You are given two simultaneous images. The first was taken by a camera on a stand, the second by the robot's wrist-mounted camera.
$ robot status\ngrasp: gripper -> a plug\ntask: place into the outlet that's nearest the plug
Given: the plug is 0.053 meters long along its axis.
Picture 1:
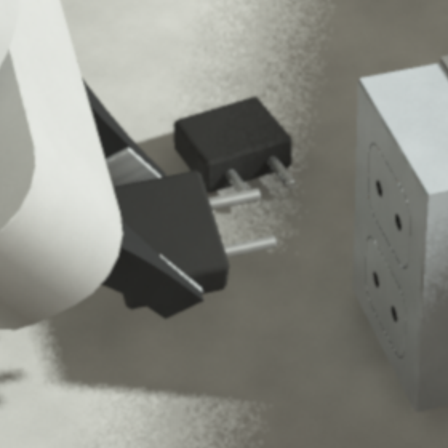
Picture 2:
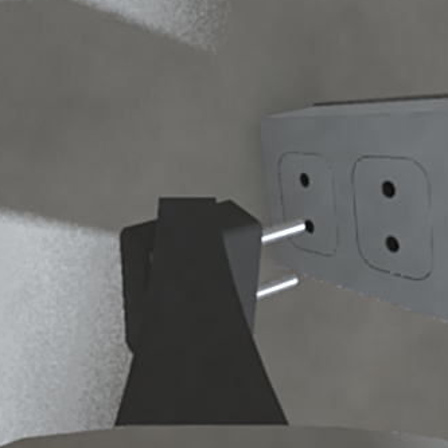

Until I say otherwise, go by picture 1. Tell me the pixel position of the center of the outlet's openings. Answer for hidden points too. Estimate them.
(388, 205)
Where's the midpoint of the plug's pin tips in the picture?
(267, 217)
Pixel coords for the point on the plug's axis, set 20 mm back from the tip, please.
(209, 229)
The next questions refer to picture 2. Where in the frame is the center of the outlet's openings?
(390, 217)
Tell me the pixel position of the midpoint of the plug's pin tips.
(296, 252)
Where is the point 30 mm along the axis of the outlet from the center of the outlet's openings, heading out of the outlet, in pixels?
(320, 239)
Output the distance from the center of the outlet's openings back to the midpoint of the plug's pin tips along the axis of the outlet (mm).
43.5
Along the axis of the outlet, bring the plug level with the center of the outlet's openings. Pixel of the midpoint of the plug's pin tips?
(402, 217)
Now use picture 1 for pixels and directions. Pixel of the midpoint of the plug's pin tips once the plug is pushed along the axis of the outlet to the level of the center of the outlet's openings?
(388, 192)
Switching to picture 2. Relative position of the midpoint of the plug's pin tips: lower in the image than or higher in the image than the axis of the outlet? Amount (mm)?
1.4 mm lower
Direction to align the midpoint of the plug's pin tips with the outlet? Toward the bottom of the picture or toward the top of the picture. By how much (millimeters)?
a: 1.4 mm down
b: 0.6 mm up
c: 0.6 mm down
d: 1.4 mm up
d
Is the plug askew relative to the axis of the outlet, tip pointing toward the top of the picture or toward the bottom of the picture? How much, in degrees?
0°
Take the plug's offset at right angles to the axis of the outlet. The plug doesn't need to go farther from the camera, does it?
Yes, it does.
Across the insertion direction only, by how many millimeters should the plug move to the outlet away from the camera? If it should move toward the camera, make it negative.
+5.1 mm
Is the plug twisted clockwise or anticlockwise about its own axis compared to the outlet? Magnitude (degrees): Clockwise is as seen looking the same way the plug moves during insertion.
19° clockwise
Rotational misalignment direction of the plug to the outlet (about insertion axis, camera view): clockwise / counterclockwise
clockwise
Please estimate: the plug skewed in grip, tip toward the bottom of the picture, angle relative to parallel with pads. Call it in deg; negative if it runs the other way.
0
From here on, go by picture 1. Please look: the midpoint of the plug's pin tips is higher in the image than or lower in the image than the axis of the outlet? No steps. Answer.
higher
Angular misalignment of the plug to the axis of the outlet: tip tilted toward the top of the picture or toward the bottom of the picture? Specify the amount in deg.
0°
